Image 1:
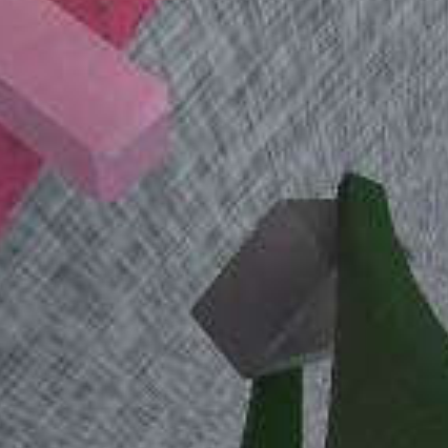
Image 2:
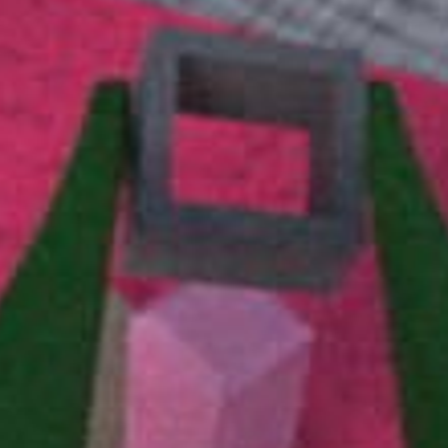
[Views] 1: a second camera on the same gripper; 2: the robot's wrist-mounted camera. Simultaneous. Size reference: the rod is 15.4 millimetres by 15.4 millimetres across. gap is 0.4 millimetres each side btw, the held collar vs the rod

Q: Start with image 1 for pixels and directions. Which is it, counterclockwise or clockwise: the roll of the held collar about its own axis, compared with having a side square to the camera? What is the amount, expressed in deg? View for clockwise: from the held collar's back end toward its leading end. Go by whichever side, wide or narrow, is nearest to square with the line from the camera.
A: 27° counterclockwise
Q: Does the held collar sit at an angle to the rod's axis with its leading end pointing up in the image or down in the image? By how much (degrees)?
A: 11° up
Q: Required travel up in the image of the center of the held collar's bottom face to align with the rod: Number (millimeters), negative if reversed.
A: -0.5
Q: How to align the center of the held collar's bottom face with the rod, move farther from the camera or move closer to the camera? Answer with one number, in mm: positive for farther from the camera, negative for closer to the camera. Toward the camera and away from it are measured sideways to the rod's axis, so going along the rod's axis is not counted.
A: 1.2
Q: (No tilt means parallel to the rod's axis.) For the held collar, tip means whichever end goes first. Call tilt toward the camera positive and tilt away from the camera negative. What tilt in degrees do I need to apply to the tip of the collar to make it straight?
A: +6°
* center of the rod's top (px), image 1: (142, 154)
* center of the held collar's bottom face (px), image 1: (276, 253)
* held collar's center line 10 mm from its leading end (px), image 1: (319, 304)
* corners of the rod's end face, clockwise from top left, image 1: (113, 157), (167, 109), (169, 150), (118, 197)
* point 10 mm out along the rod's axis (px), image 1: (191, 192)
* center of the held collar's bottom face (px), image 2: (230, 189)
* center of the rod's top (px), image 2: (223, 317)
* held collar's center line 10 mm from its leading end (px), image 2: (250, 145)
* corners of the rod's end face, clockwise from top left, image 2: (154, 312), (226, 260), (292, 321), (220, 376)
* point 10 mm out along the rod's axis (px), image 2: (229, 269)
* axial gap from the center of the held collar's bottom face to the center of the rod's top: 26.3 mm
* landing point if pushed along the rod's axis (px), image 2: (215, 323)
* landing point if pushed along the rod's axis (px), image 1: (142, 149)
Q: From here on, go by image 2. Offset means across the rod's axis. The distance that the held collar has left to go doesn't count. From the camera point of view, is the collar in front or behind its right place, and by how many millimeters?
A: In front, 1.0 mm
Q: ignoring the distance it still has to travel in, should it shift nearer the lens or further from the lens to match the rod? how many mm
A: further from the lens, 1.0 mm
